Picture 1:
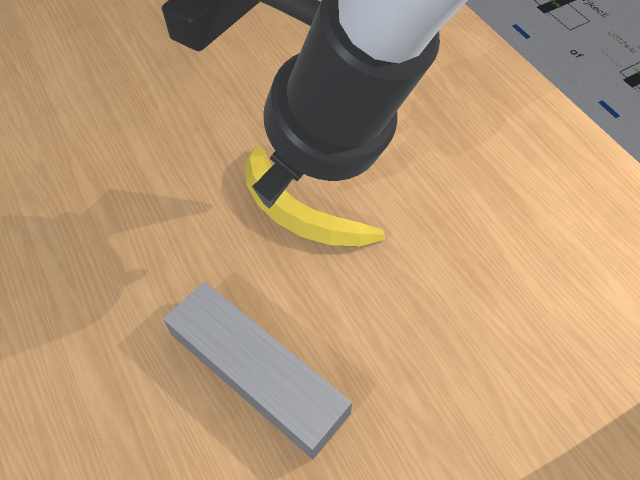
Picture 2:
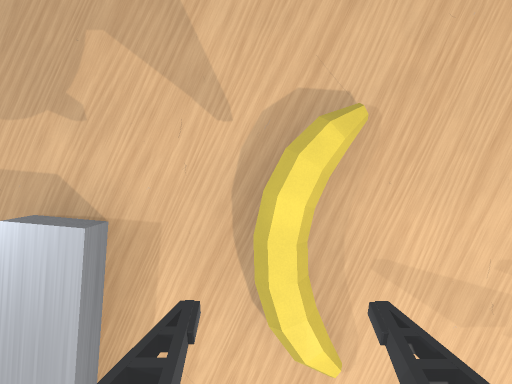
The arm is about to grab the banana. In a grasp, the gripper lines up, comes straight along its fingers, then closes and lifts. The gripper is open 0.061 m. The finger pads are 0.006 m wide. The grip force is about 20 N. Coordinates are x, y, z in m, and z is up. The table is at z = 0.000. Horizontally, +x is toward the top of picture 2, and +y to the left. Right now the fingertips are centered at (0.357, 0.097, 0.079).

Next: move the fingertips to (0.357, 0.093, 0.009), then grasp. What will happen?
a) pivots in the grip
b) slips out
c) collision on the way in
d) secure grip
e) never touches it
d

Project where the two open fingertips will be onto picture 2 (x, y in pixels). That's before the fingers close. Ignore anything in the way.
(227, 260) and (336, 260)

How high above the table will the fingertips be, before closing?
0.009 m
